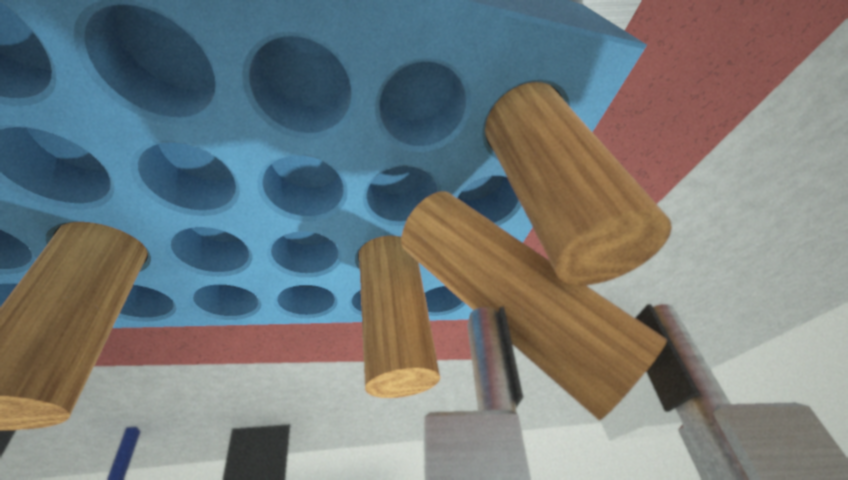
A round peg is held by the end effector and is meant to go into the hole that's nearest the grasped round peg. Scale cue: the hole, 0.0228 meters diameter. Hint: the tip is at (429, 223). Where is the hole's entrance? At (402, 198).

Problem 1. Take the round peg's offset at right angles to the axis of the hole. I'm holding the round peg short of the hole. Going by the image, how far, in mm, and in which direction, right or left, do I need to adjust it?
6.4 mm, left
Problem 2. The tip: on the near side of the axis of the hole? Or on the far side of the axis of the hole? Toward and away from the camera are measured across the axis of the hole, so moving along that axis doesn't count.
Far side
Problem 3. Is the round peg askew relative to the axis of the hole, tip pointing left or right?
Left
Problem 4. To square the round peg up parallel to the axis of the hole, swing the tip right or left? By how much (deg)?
32° right
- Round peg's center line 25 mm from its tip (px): (492, 272)
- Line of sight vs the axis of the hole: 41°
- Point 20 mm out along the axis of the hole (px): (411, 244)
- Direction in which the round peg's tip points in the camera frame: [-0.66, -0.54, 0.51]
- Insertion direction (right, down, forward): [-0.16, -0.74, 0.66]
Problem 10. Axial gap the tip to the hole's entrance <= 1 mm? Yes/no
No
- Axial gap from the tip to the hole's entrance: 11.3 mm
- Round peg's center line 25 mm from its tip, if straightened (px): (446, 292)
